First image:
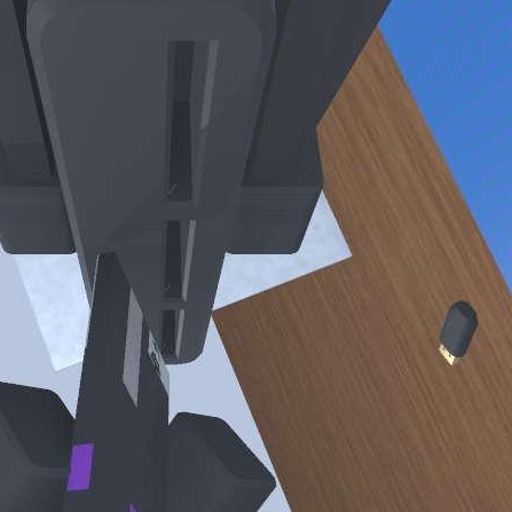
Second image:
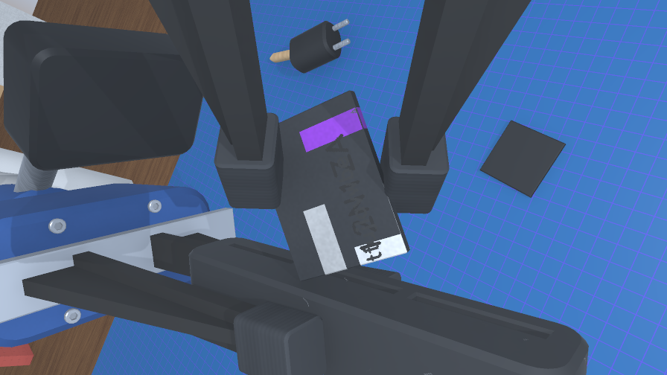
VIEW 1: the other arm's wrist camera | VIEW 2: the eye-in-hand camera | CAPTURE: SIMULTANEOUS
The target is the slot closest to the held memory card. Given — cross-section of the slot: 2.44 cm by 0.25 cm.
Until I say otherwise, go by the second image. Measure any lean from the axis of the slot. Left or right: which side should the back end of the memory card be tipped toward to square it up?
Right

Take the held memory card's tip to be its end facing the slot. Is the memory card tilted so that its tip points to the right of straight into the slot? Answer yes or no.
yes

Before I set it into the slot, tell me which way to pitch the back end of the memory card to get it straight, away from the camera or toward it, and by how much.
Toward the camera by 12°

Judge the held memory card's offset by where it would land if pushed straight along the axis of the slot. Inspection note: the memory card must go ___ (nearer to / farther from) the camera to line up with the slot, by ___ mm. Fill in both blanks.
Farther from, 6.9 mm

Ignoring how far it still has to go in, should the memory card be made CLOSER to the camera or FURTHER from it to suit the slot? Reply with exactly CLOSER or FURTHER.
FURTHER

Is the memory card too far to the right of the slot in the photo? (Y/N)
Y

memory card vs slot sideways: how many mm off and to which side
1.1 mm, right

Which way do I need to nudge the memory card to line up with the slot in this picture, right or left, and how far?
Left, 1.1 mm
